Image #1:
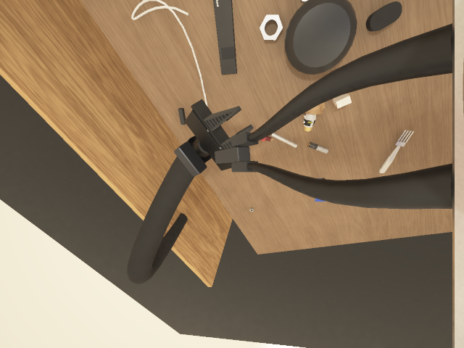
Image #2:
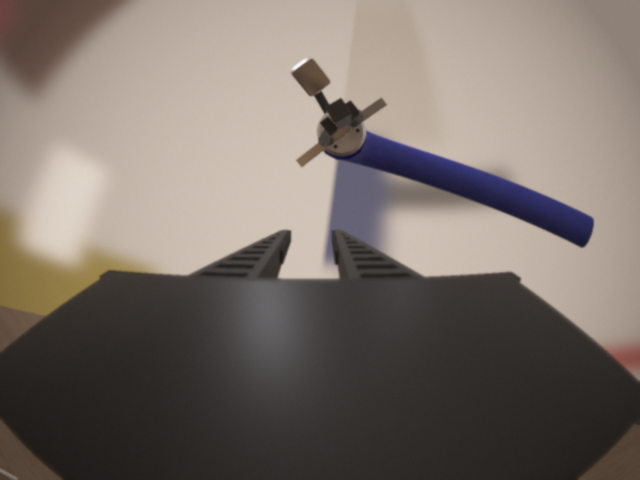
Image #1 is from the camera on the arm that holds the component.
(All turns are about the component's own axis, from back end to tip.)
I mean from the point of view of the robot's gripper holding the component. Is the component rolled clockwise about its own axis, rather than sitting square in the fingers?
No
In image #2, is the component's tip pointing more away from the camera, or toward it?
Toward
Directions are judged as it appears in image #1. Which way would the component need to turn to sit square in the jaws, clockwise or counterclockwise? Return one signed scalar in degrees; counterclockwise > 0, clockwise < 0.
-6
